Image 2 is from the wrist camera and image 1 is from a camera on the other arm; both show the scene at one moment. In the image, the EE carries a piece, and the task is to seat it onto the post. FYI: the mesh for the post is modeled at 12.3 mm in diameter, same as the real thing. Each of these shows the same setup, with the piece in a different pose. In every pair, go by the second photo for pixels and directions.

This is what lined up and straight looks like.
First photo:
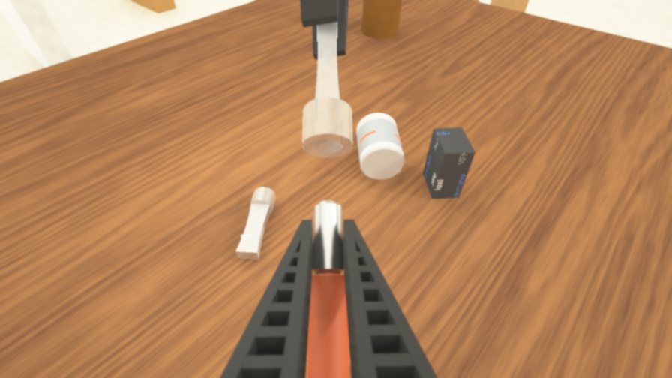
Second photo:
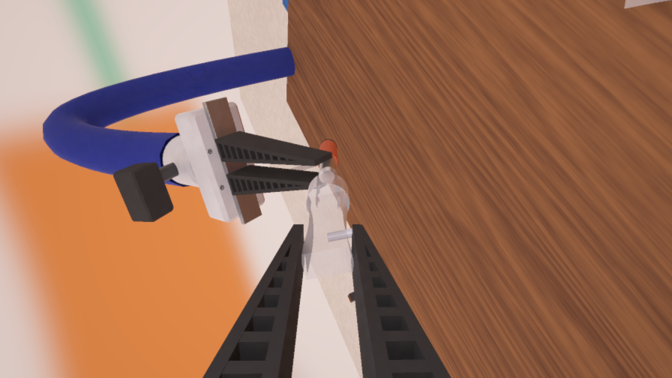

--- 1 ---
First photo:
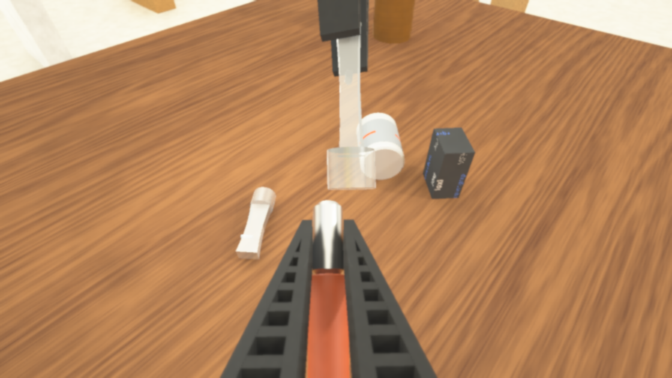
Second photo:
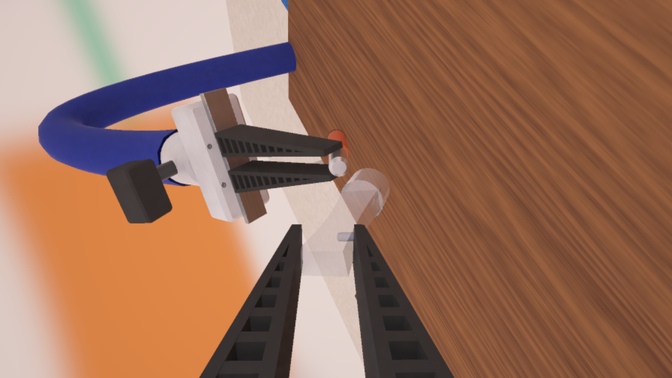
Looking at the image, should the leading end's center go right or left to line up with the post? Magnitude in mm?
Left, 14.5 mm

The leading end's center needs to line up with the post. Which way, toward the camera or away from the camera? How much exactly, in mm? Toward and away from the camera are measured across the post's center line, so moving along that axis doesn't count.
Toward, 11.2 mm
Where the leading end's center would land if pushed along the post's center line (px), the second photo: (367, 179)

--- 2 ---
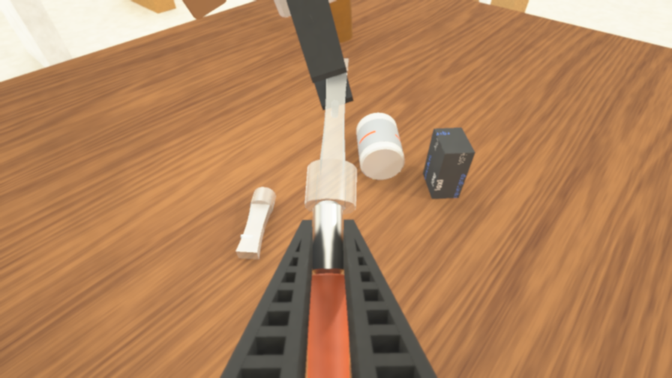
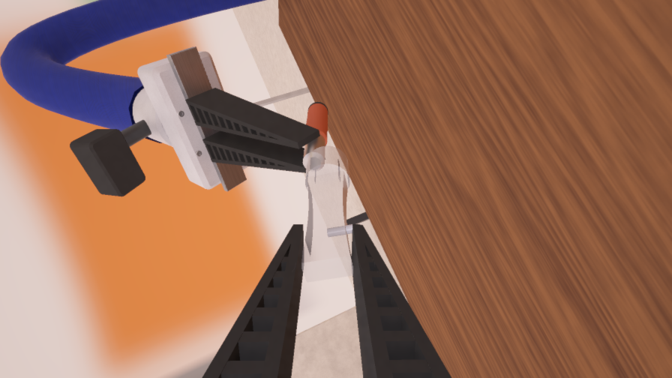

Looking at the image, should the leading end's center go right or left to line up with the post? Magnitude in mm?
Left, 7.6 mm

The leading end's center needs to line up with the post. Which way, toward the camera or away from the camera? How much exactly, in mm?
Away, 0.9 mm
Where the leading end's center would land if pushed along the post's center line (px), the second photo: (327, 163)

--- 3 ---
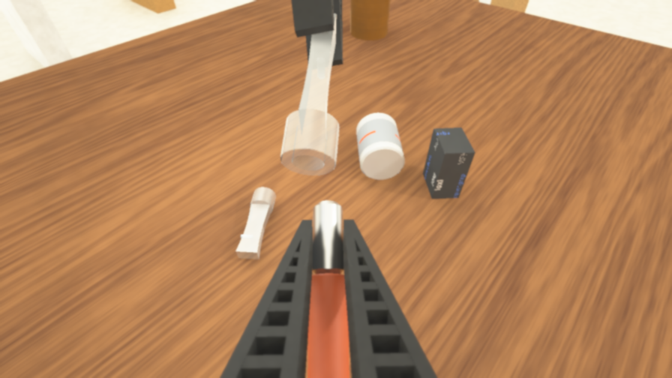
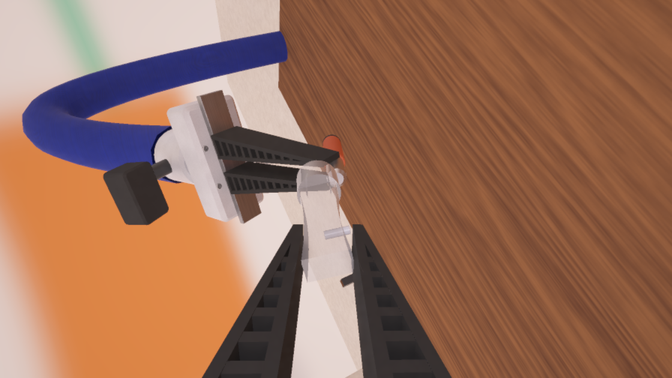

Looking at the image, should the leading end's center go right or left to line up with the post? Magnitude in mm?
Right, 11.5 mm

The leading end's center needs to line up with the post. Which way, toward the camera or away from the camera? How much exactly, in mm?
Away, 6.5 mm
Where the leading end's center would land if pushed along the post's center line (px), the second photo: (317, 170)

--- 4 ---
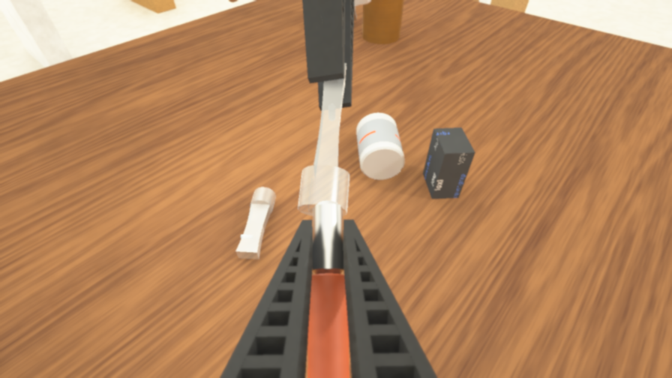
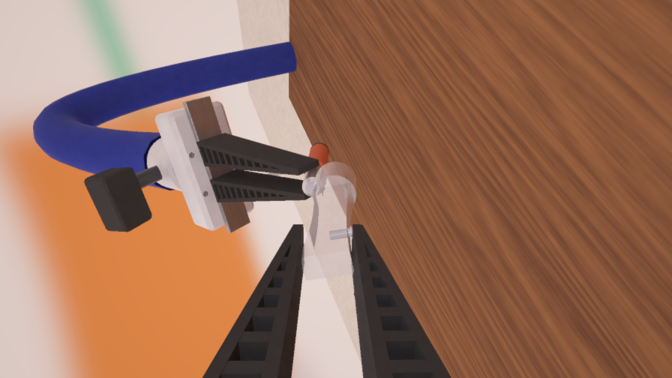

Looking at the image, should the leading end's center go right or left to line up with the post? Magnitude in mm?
Left, 12.7 mm

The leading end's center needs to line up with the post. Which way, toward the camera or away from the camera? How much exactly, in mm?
Away, 6.8 mm
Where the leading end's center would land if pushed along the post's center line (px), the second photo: (335, 179)
